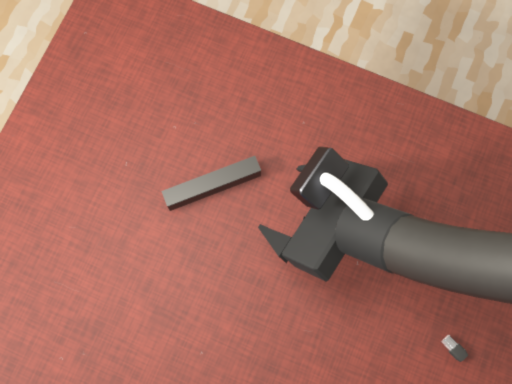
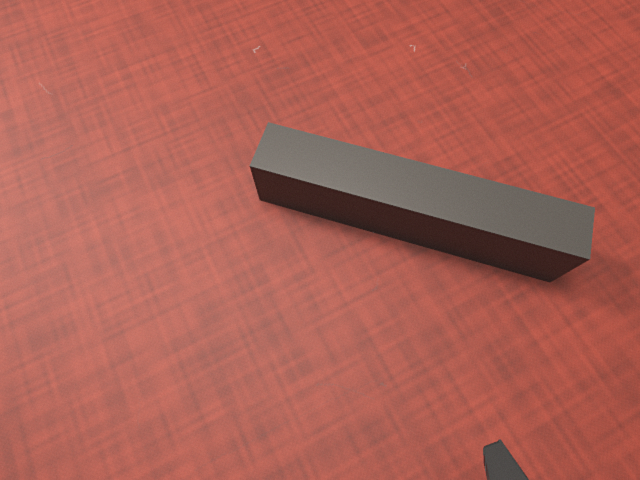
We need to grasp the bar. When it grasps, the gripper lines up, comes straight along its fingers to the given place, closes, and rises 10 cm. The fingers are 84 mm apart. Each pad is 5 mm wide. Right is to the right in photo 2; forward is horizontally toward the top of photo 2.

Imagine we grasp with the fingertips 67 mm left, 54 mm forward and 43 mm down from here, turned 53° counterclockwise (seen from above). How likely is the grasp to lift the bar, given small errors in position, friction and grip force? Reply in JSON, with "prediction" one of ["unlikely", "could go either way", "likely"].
{"prediction": "likely"}
